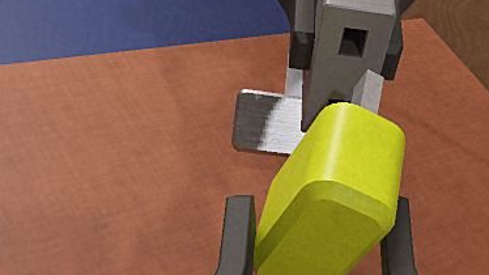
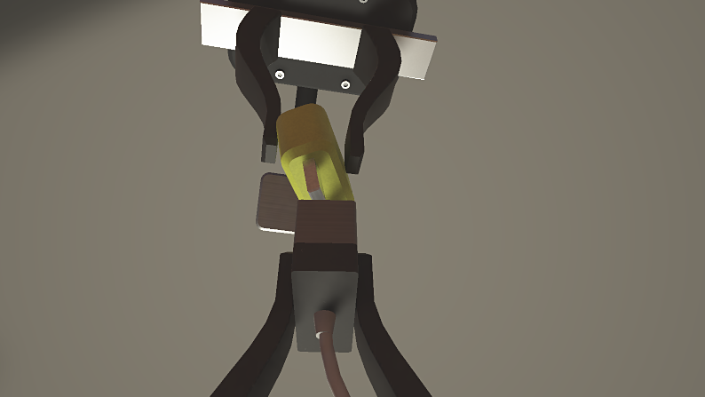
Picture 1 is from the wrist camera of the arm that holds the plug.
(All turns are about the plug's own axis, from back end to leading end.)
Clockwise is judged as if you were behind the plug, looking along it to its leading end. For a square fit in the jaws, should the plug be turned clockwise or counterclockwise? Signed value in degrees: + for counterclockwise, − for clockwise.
26
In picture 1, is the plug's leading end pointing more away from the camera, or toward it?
away
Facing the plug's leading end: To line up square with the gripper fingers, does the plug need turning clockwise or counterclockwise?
clockwise
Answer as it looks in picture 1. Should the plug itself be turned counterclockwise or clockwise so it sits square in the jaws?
counterclockwise
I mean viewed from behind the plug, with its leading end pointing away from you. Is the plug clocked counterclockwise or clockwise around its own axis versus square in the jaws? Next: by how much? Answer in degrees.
clockwise, 26°
